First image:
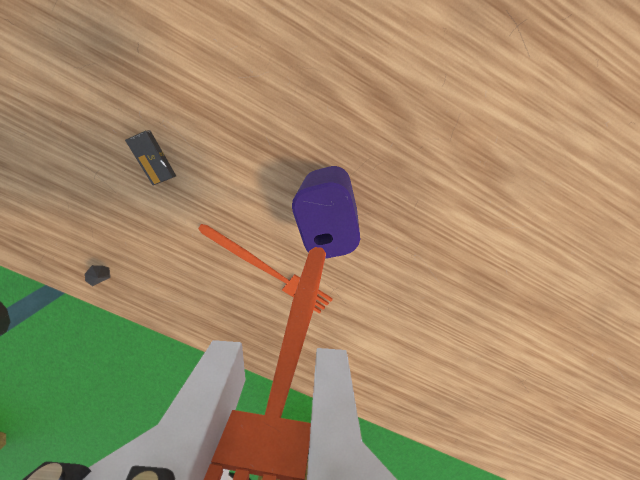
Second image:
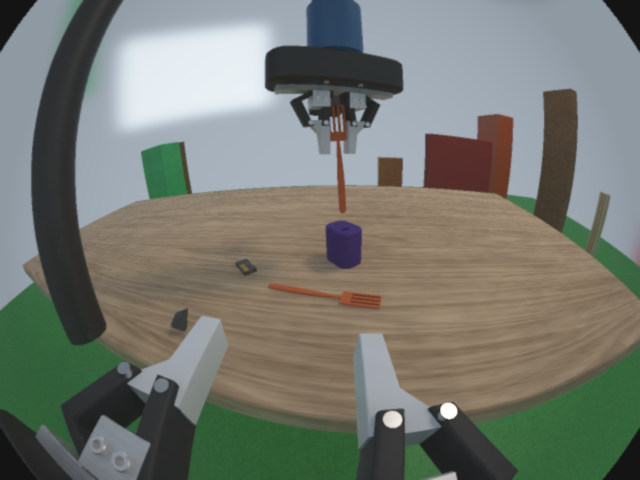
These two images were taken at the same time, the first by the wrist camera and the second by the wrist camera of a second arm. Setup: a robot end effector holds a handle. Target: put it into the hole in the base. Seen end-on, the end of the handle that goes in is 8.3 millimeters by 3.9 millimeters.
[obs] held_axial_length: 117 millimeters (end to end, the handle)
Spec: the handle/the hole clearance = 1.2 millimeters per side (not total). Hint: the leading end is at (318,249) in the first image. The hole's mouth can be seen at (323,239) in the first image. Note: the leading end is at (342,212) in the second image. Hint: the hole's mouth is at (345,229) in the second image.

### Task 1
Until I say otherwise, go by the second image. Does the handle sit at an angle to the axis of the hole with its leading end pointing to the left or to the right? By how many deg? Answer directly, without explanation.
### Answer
2° right
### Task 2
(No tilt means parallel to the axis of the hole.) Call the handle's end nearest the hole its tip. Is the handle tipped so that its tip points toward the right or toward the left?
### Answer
Its tip points toward the right.
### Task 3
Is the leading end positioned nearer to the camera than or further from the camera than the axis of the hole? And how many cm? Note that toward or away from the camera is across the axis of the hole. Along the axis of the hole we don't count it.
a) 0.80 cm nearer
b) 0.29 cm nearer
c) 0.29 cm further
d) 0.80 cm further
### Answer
c
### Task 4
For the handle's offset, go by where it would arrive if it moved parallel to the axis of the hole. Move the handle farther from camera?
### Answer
No
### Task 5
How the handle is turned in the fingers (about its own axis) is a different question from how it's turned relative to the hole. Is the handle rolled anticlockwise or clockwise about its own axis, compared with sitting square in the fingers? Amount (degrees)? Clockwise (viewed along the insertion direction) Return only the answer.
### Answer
0°
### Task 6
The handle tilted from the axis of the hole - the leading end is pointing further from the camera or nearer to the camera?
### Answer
further
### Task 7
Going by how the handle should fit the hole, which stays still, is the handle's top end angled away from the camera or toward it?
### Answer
The top end is angled 2 degrees toward the camera.
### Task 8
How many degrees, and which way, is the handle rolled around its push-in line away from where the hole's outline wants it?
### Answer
19° clockwise.
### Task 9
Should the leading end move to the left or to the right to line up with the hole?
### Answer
right
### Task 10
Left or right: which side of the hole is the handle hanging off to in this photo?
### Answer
left
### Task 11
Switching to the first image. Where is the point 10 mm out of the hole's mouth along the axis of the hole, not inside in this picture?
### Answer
(322,247)
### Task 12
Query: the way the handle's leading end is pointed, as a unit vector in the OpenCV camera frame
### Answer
[0.13, -0.43, 0.89]
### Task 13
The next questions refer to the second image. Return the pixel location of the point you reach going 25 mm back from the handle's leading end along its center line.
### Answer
(341,191)
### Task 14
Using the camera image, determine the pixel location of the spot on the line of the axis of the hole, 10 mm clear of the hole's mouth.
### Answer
(345,221)
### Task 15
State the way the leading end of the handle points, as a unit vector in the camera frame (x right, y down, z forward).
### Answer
[0.09, 0.89, 0.44]
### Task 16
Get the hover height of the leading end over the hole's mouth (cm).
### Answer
1.87
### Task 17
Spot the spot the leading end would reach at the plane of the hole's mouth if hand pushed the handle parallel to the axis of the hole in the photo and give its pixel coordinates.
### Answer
(343,228)
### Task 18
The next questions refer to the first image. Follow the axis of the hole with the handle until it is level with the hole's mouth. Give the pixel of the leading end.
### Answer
(321,233)
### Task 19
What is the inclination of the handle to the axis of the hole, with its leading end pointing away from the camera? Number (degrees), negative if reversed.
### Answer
-1
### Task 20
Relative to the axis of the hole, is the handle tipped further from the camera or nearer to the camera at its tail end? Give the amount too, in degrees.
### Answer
1° further
